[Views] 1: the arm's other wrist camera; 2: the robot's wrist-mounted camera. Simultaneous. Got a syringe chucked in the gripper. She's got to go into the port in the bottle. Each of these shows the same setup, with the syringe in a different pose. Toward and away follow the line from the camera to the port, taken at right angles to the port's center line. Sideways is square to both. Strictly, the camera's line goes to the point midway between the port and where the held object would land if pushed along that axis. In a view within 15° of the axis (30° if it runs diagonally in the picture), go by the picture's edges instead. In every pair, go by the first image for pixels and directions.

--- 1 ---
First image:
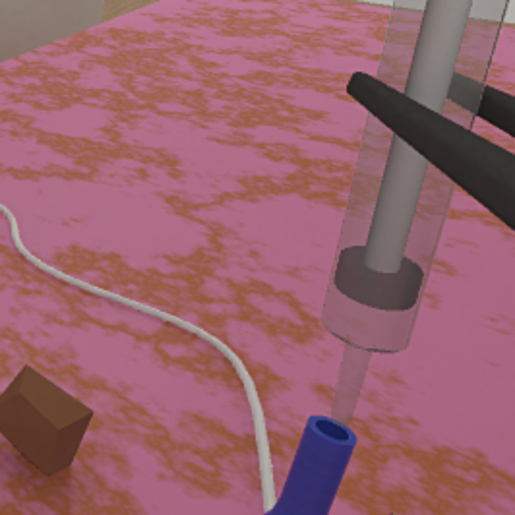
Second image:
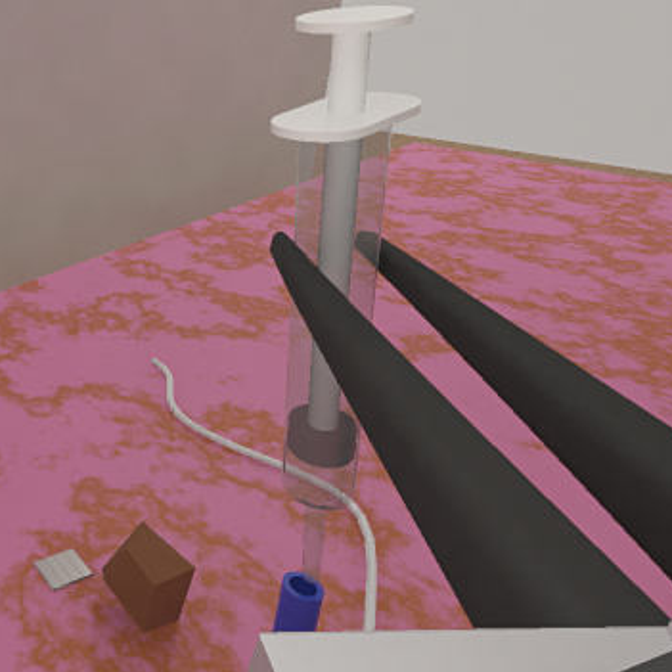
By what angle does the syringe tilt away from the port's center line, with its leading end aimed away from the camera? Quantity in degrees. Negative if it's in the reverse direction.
6.9
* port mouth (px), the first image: [331, 429]
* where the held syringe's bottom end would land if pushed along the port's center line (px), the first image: [337, 427]
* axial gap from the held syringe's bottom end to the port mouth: 2 mm

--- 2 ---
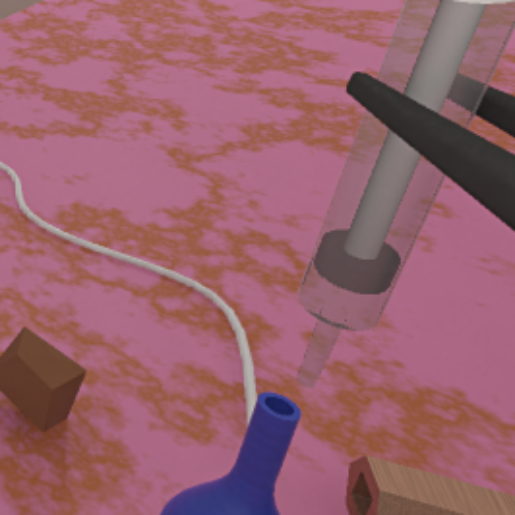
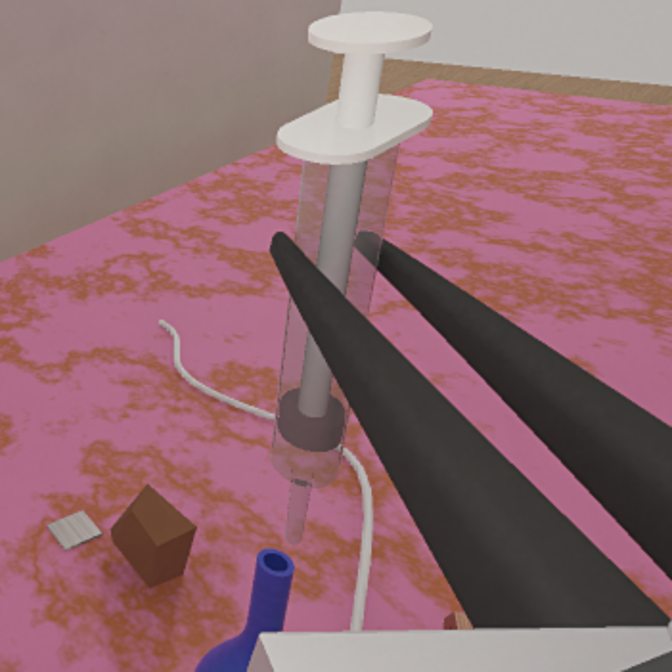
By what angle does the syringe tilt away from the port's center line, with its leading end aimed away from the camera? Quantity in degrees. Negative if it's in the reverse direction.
7.9
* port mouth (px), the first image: [279, 405]
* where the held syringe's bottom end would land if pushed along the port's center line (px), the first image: [294, 412]
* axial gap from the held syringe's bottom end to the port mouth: 10 mm

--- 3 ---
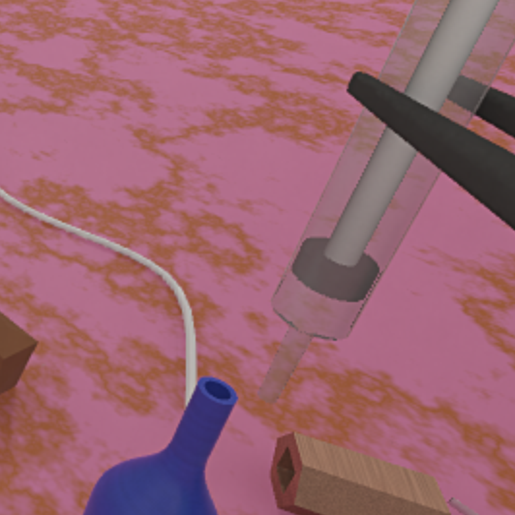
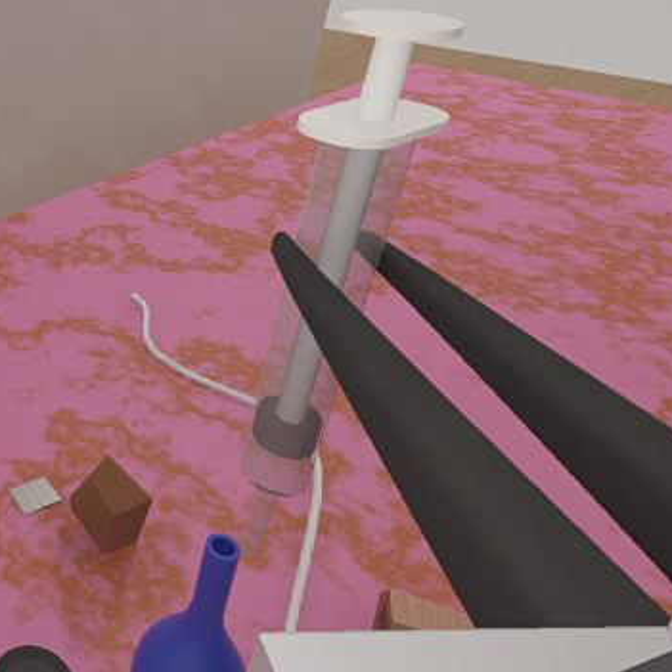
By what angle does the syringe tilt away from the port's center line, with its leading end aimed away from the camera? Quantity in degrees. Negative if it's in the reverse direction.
0.0
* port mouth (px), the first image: [217, 390]
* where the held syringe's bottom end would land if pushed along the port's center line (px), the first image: [249, 430]
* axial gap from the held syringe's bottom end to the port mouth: 11 mm

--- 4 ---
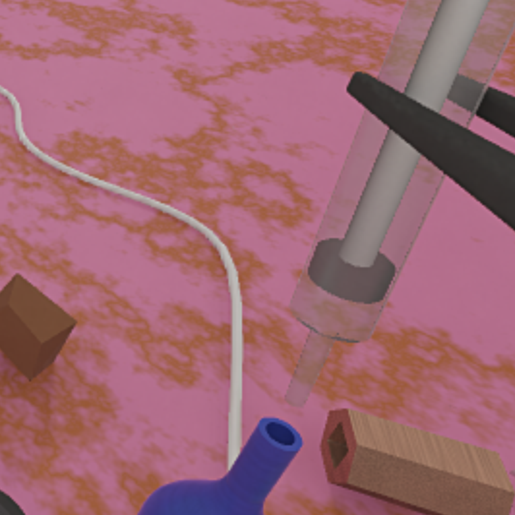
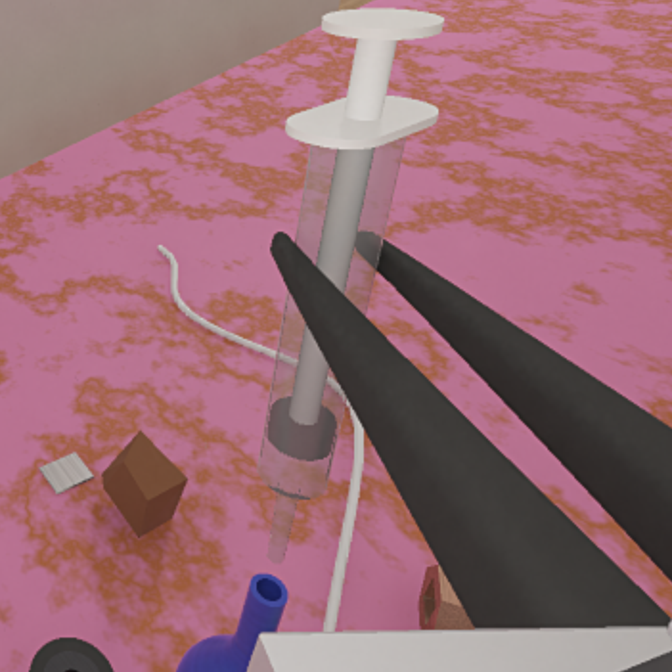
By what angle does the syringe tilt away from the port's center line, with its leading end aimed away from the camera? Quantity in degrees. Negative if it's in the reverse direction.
-4.3
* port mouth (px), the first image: [280, 433]
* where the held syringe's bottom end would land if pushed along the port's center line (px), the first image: [276, 428]
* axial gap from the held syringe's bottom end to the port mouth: 10 mm

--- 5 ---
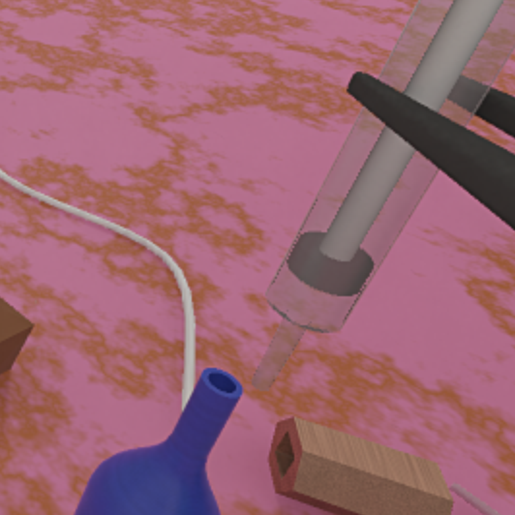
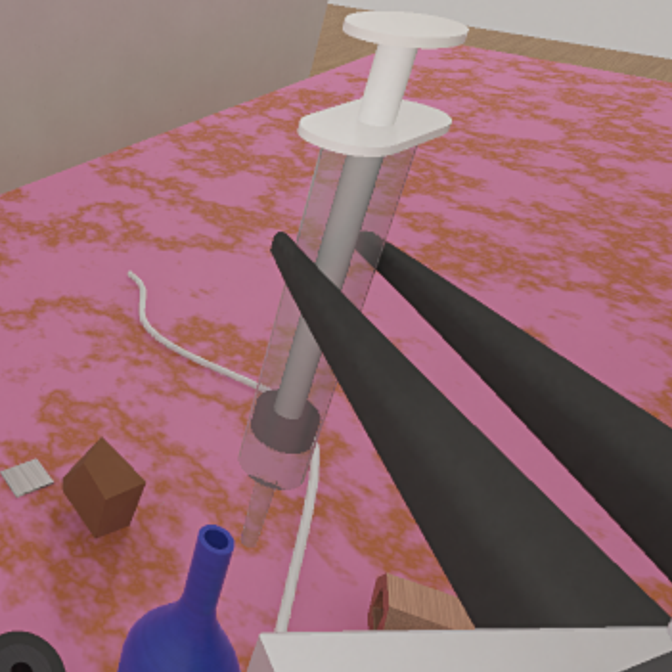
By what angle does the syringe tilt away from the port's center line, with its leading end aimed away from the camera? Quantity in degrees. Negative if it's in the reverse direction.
1.0
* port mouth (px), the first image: [222, 382]
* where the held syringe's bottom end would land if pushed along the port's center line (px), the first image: [255, 392]
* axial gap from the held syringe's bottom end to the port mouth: 3 mm

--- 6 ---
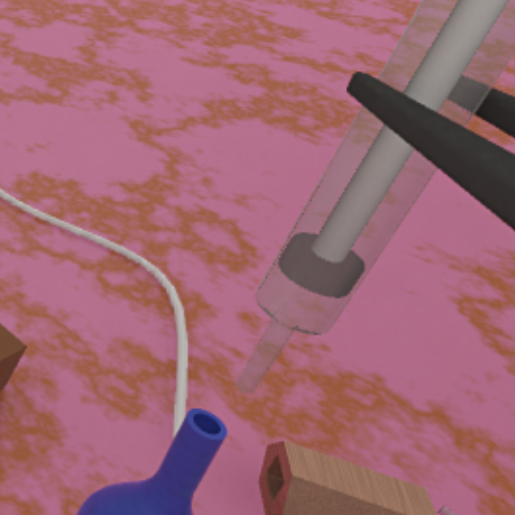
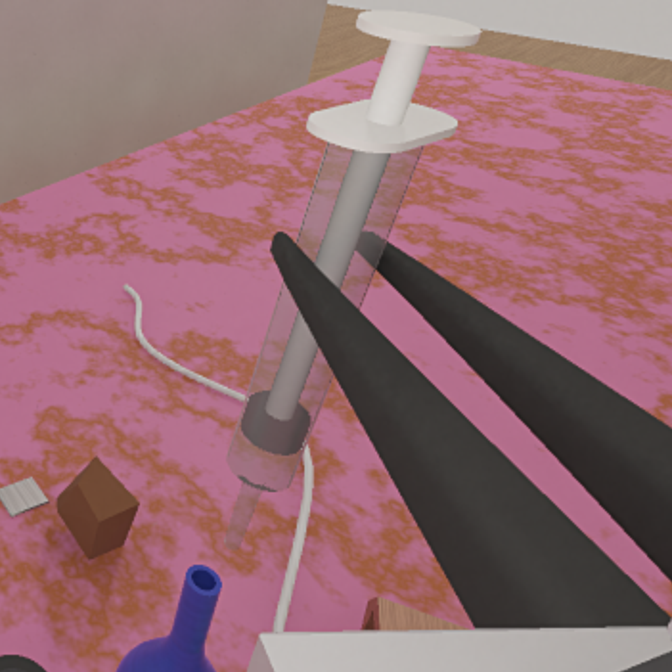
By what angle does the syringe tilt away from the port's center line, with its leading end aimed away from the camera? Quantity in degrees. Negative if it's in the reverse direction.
-1.8
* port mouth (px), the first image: [206, 423]
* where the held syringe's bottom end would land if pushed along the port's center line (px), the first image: [224, 423]
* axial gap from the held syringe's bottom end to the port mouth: 13 mm
